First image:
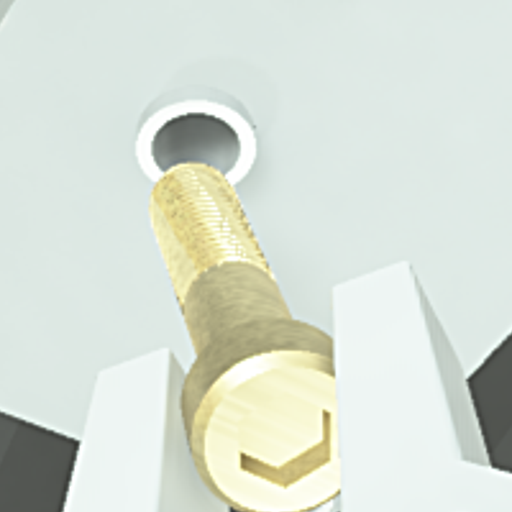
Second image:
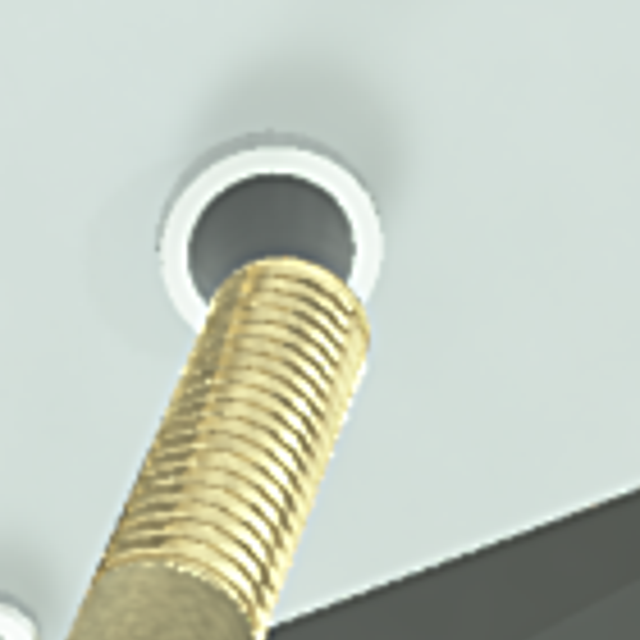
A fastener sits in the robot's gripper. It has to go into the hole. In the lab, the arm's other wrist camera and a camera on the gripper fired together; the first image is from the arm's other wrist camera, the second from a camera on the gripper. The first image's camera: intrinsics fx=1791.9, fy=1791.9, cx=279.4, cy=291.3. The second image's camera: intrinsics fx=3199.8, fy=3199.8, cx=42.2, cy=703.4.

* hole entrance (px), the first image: x=196, y=149
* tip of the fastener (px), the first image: x=191, y=202
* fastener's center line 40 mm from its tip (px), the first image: x=267, y=395
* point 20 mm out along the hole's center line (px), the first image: x=199, y=294
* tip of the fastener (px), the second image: x=292, y=324
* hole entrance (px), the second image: x=271, y=253
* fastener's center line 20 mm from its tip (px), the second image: x=190, y=575
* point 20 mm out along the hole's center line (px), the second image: x=309, y=417
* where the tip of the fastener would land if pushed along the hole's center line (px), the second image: x=277, y=262
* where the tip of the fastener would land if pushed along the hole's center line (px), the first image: x=190, y=147
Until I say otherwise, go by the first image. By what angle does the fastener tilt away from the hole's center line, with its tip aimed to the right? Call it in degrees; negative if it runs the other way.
-7
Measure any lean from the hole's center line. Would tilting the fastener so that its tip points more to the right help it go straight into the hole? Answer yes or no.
yes
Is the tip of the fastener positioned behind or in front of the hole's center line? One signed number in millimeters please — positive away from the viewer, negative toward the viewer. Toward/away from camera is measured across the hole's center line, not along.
-0.2
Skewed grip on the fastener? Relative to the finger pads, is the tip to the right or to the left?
left
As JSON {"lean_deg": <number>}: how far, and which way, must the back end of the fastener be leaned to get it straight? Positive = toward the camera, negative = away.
{"lean_deg": -20}
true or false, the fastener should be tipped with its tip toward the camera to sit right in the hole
true
